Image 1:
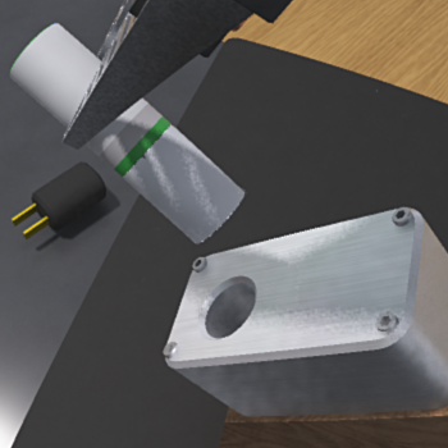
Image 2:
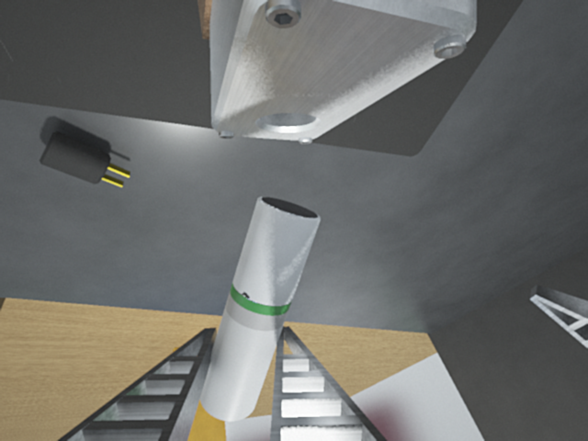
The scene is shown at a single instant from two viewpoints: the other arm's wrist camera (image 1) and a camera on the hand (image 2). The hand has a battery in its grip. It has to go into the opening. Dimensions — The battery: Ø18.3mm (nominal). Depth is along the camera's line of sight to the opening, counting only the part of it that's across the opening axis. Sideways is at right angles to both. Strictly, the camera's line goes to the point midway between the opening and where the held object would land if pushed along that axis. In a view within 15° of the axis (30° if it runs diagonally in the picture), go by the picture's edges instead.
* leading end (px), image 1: [220, 218]
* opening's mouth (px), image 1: [226, 307]
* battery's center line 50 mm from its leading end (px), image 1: [76, 87]
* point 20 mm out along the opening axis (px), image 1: [182, 271]
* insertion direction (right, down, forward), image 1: [0.64, 0.52, 0.57]
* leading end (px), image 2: [289, 206]
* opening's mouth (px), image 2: [288, 123]
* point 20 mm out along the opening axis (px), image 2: [289, 181]
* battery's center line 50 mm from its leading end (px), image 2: [240, 357]
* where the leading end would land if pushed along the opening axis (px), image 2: [288, 101]
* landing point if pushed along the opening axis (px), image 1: [284, 279]
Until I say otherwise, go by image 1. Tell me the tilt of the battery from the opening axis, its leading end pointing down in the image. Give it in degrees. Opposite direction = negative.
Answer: 1
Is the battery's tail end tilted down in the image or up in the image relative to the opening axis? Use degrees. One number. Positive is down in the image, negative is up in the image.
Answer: -1
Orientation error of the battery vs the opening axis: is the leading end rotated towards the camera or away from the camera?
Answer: towards
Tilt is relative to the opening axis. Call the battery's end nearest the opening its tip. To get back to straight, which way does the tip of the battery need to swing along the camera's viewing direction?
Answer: Away from the camera
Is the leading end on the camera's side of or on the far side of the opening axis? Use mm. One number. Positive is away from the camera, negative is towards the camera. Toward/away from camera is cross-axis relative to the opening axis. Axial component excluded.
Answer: -11.9
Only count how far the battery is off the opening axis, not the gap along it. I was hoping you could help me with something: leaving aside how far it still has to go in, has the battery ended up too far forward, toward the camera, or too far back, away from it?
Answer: forward
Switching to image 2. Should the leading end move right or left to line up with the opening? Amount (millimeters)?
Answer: left, 0.1 mm
